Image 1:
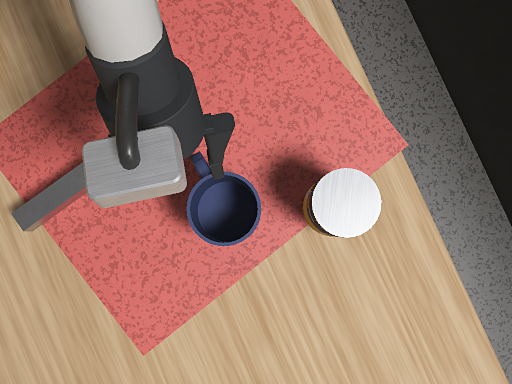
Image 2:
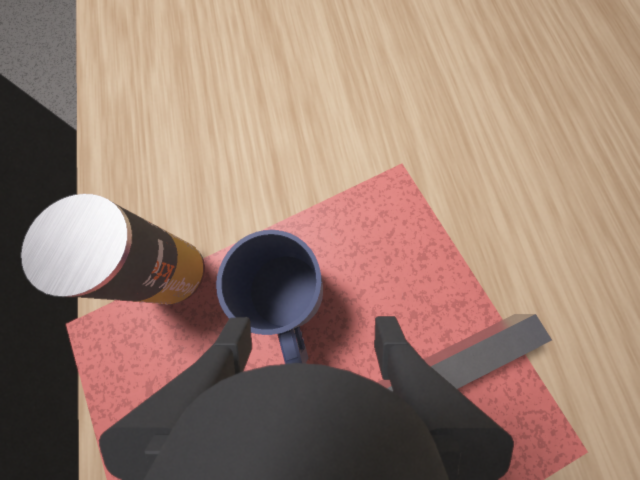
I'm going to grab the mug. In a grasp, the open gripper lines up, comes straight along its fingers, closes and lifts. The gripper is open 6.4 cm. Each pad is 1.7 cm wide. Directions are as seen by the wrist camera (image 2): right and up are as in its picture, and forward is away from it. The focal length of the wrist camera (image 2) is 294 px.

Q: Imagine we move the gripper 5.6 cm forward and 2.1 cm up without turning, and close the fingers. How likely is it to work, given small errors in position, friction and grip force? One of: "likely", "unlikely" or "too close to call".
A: too close to call

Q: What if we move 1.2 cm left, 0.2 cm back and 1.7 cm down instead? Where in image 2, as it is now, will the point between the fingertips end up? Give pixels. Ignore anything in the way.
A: [289, 368]

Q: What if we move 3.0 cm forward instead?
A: [313, 317]
